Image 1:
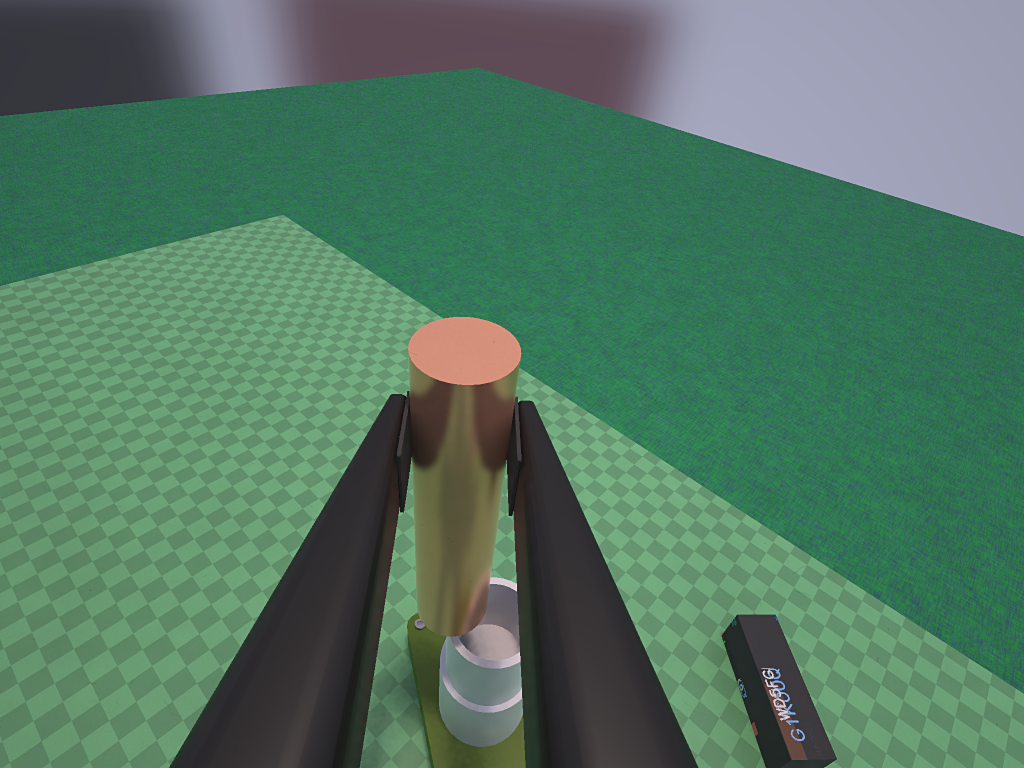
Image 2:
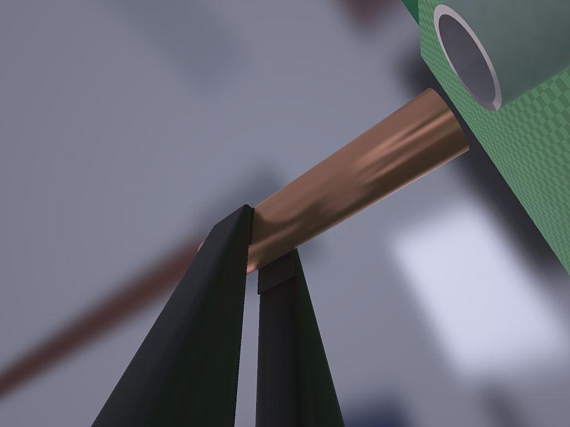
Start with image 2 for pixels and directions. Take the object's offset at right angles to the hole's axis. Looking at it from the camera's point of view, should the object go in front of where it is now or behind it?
front
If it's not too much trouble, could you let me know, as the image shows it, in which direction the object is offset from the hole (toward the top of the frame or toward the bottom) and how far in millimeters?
Toward the bottom of the frame, 10.8 mm
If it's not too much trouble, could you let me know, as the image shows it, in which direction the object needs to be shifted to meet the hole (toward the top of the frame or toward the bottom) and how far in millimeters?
Toward the top of the frame, 10.8 mm
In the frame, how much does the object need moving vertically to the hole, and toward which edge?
10.8 mm, toward the top edge
